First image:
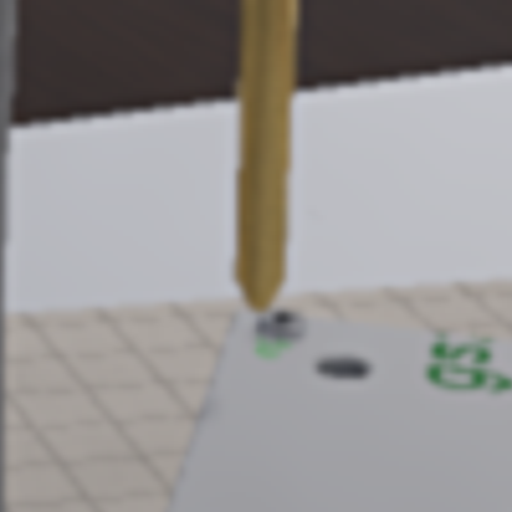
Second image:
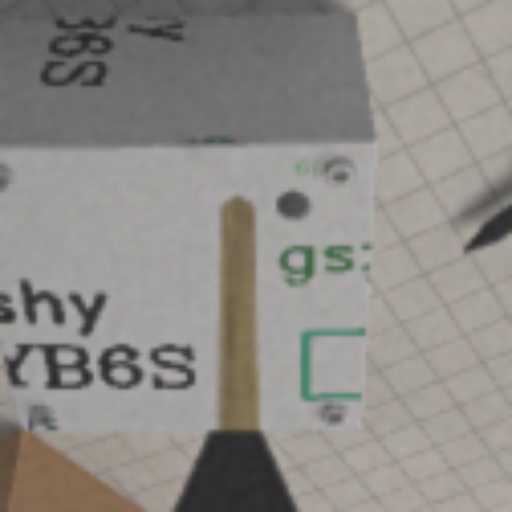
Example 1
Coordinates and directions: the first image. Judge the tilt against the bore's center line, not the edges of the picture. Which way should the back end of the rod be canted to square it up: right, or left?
It should be canted right.
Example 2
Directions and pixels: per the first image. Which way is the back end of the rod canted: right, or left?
It's canted left.
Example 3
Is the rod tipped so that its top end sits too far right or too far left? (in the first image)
left
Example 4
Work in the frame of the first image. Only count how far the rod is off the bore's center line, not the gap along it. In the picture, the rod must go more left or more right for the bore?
More right
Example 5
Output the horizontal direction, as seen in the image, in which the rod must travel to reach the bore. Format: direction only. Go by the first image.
right
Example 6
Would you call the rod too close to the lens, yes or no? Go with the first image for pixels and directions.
Yes
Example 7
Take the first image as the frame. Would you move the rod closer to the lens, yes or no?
No
